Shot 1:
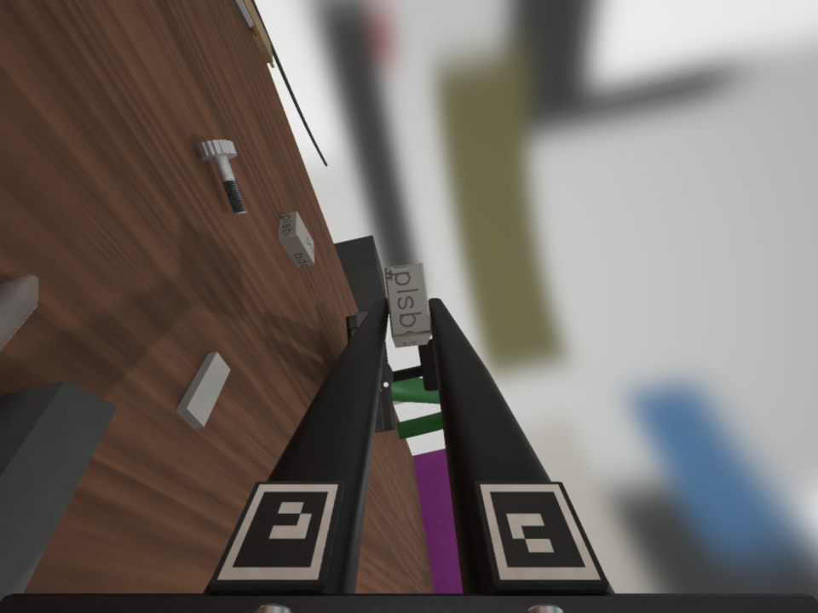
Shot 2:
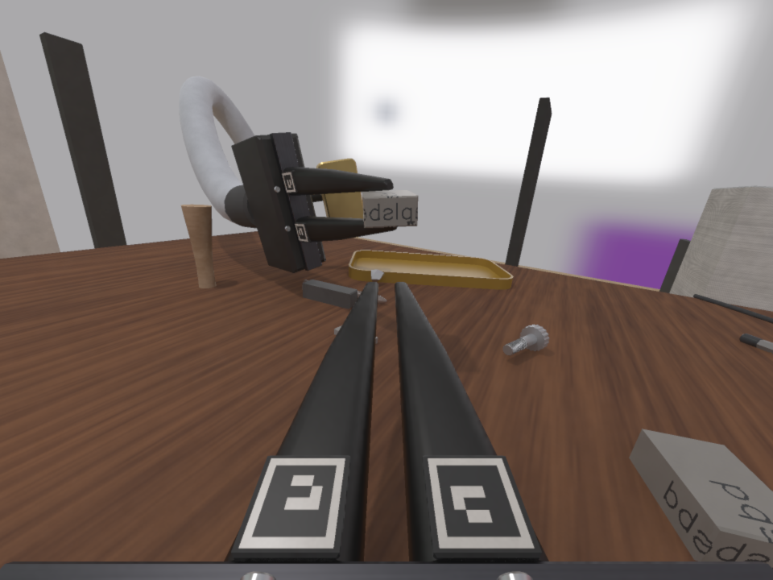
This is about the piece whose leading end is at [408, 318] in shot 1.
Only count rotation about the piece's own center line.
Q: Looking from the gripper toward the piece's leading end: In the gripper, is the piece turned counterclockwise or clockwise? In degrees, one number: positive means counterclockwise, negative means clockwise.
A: 6.9
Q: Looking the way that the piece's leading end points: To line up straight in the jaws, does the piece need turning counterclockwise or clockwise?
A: clockwise
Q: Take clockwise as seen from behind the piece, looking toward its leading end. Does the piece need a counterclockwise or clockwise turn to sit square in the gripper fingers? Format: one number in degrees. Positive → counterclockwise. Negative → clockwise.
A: -6.9
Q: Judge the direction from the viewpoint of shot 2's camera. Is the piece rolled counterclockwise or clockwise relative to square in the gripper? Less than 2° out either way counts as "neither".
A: clockwise
